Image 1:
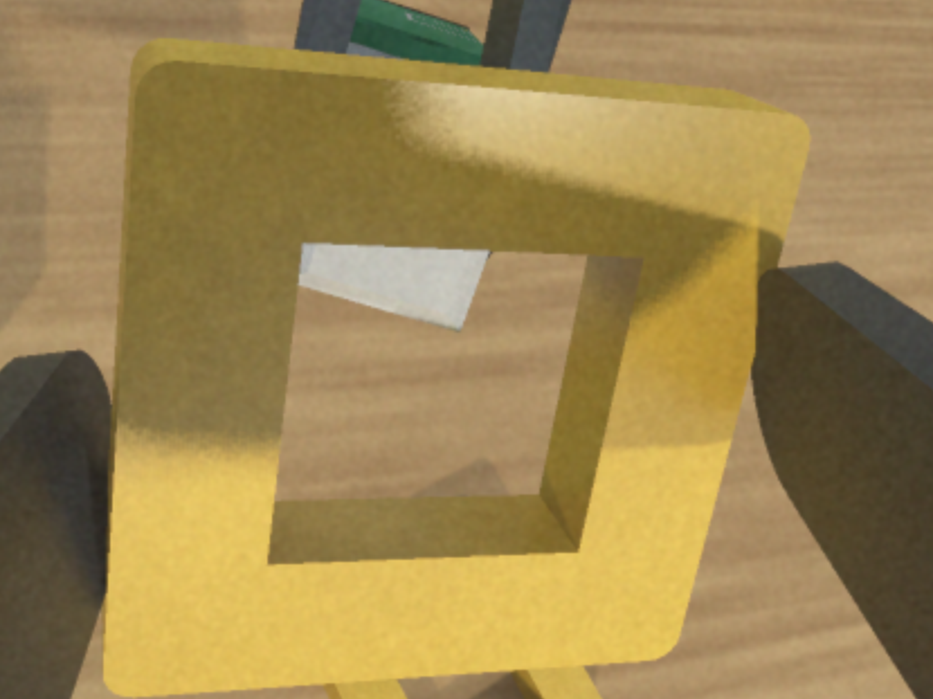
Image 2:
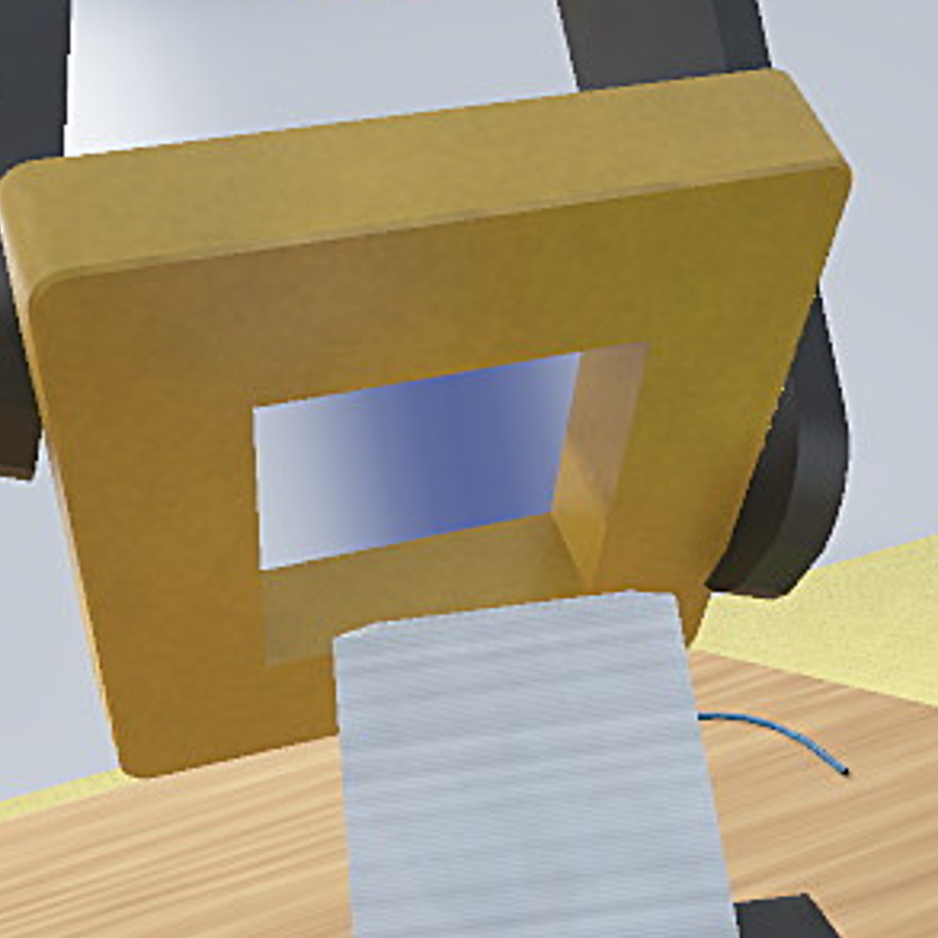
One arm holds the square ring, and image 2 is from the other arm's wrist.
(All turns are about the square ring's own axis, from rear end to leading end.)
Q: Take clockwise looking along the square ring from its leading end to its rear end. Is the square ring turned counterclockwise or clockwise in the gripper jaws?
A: Counterclockwise

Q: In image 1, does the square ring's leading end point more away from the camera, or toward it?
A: Away

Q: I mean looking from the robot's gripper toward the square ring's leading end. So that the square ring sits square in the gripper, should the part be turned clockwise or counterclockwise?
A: Counterclockwise

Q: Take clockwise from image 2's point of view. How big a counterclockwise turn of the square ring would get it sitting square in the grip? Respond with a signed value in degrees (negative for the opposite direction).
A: -15
